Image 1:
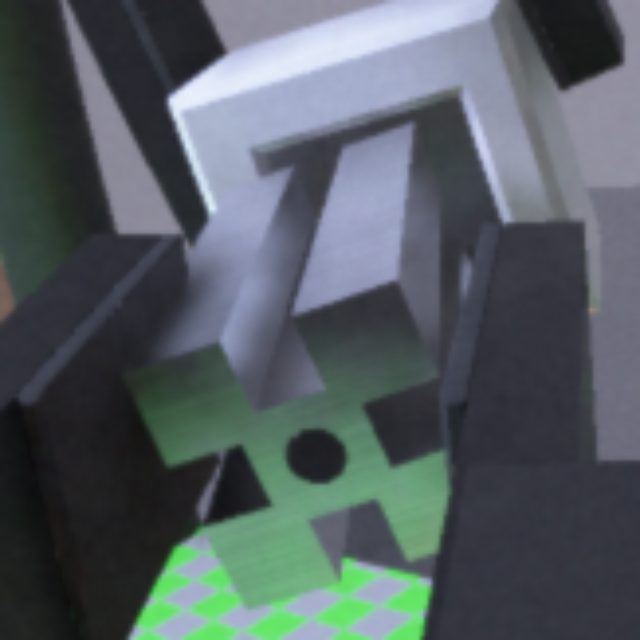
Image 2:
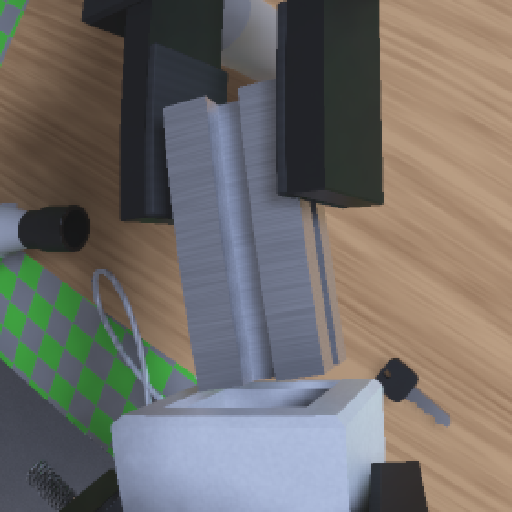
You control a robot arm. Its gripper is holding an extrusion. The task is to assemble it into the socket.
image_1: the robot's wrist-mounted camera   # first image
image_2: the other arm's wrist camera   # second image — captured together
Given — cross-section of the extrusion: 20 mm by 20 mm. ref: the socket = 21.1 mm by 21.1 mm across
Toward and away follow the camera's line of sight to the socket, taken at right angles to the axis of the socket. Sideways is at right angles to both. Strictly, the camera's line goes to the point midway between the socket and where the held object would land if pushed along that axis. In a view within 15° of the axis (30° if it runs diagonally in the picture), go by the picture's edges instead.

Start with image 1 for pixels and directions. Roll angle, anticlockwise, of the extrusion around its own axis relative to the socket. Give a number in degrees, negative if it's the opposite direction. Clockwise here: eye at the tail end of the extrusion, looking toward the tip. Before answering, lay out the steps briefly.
Across its tip, its midline runs from (265, 279) to (450, 214)
Matched to the socket, that would run from (263, 276) to (451, 217)
So it's rolled about 2° anticlockwise
=> 2

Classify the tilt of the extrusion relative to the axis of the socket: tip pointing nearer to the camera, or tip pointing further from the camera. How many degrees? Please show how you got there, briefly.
Tip at (356, 247)
30 mm back along its center line: (332, 367)
If it were straight, that would be at (291, 375)
The difference has a component of 23.4 px nearer to the camera
At about 11.11 px/mm, that's 23.4 / 11.11 = 2.1 mm
Its tail end leans asin(2.1 / 30) = 4° that way, so its tip points further from the camera
=> 4° further

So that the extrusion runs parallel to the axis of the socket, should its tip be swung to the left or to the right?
right

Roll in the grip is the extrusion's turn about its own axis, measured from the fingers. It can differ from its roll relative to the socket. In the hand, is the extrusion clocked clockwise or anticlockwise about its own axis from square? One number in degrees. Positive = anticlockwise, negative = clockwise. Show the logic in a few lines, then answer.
Across its tip, its midline runs from (265, 279) to (450, 214)
Square in the fingers, that would run from (258, 253) to (456, 240)
So it's rolled about 16° anticlockwise
=> 16

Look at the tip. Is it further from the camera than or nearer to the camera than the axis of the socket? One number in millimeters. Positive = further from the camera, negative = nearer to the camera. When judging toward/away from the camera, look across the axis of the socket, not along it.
2.9

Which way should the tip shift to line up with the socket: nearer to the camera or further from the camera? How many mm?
2.9 mm nearer

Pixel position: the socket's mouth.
(392, 223)

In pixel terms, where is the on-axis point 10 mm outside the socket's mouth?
(377, 257)

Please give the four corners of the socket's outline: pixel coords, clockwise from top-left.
(262, 155), (458, 97), (524, 289), (332, 340)

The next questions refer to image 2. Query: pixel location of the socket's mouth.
(257, 393)

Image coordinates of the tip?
(277, 374)

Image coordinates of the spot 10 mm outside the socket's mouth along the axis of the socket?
(253, 332)

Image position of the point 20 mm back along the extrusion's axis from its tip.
(259, 253)

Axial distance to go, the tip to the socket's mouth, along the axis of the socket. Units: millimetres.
3.0 mm

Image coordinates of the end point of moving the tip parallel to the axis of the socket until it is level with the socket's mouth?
(278, 392)

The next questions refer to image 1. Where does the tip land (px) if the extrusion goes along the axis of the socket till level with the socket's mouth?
(361, 237)

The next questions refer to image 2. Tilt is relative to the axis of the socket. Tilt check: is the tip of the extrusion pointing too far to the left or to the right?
right

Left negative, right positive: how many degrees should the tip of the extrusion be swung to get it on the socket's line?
-6°
